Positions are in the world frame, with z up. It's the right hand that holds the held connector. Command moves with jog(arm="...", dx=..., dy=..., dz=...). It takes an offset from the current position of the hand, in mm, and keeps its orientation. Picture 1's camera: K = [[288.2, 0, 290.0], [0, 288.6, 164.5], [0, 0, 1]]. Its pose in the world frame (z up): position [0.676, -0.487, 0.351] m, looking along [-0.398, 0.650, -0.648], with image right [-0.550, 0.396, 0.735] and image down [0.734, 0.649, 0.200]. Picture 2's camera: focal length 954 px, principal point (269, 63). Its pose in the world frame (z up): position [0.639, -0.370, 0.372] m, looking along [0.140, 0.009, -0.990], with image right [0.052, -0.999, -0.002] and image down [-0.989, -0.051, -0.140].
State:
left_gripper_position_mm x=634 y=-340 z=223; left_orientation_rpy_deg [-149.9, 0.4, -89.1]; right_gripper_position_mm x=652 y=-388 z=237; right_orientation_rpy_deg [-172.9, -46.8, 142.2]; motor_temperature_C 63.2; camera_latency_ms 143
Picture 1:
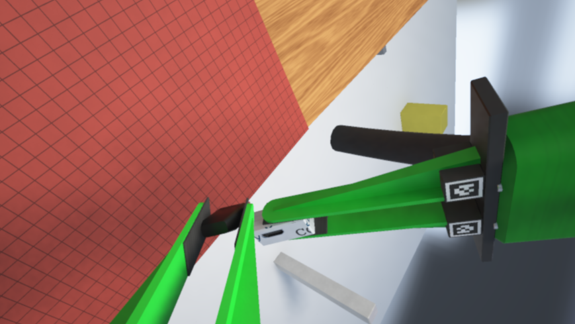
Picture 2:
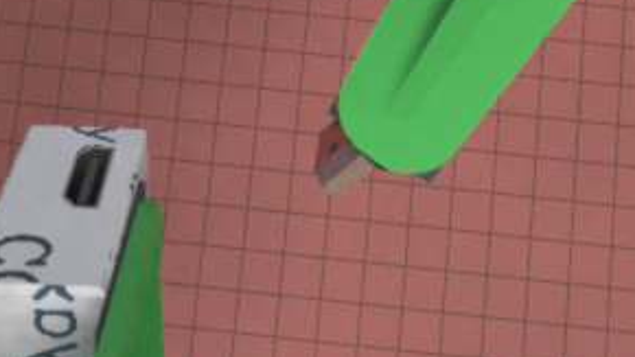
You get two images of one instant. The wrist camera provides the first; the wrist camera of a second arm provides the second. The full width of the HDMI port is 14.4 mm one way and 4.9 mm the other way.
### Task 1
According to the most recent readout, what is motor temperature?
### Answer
63.2 C
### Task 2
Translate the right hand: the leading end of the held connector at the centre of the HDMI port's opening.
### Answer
jog(arm="right", dx=-4, dy=35, dz=2)
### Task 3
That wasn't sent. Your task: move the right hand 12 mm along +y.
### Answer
jog(arm="right", dx=0, dy=12, dz=0)
